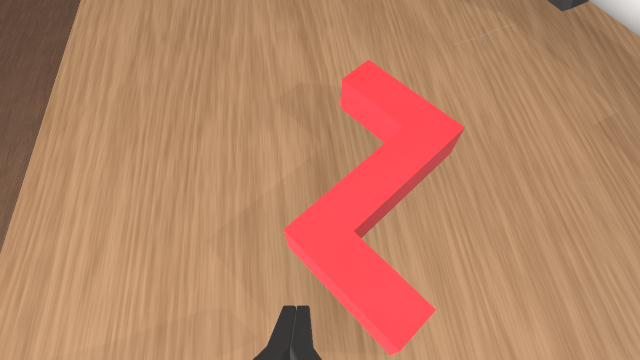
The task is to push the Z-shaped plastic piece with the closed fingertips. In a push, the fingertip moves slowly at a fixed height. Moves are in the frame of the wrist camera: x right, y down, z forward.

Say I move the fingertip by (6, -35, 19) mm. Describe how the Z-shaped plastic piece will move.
It slides, and turns clockwise by about 10° (seen from above).

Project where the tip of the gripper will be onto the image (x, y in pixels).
(315, 213)

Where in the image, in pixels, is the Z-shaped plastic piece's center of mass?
(377, 186)

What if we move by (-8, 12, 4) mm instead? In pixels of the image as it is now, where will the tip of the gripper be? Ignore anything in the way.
(274, 352)

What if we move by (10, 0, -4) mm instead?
(326, 327)

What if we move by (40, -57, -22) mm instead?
(436, 149)

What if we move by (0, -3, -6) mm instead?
(295, 322)

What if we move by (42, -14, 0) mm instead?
(420, 280)
